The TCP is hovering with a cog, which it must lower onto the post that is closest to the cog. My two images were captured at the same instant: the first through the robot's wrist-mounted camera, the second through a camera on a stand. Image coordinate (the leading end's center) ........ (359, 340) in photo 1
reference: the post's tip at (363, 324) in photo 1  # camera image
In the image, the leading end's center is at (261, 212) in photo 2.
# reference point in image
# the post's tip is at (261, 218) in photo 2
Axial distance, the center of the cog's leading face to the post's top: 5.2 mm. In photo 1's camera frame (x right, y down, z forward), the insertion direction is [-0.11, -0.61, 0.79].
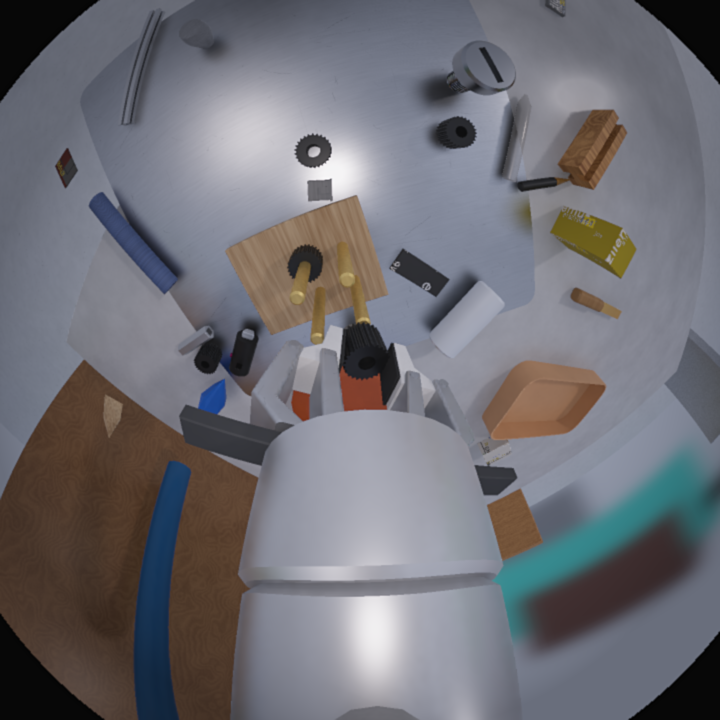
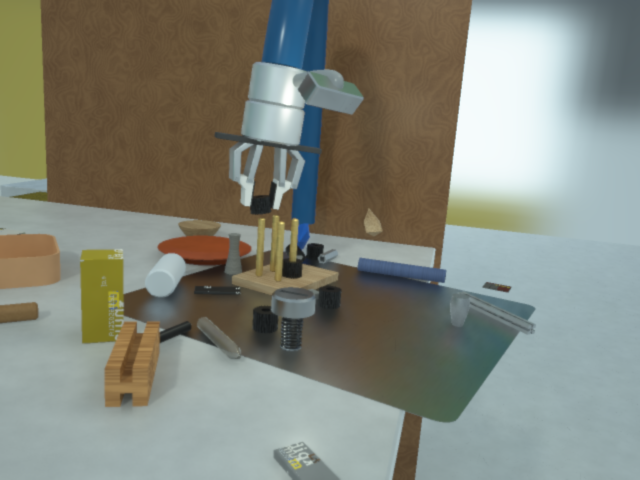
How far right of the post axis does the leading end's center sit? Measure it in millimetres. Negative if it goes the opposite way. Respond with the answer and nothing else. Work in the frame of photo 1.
-4.1

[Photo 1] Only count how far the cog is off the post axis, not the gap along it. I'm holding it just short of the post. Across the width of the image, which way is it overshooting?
To the left.

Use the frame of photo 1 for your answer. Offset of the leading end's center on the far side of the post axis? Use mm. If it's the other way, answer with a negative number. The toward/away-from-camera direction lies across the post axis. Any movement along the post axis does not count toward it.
5.9

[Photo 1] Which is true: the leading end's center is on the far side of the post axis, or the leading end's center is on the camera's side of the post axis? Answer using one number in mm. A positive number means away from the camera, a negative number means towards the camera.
5.9

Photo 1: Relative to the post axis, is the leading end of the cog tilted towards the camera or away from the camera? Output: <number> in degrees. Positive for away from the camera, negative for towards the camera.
-5.7

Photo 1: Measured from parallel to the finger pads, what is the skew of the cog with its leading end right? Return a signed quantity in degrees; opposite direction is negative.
-13.9

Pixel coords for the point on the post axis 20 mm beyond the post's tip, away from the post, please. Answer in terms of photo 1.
(368, 345)

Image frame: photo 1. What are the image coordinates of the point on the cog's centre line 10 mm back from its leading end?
(363, 351)

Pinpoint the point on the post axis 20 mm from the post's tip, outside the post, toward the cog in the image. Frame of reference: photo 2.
(262, 201)

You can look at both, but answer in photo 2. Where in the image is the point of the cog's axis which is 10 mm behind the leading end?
(260, 204)

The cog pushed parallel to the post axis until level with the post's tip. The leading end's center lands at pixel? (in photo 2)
(260, 217)

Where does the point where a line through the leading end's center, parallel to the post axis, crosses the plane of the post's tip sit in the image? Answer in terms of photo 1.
(358, 335)
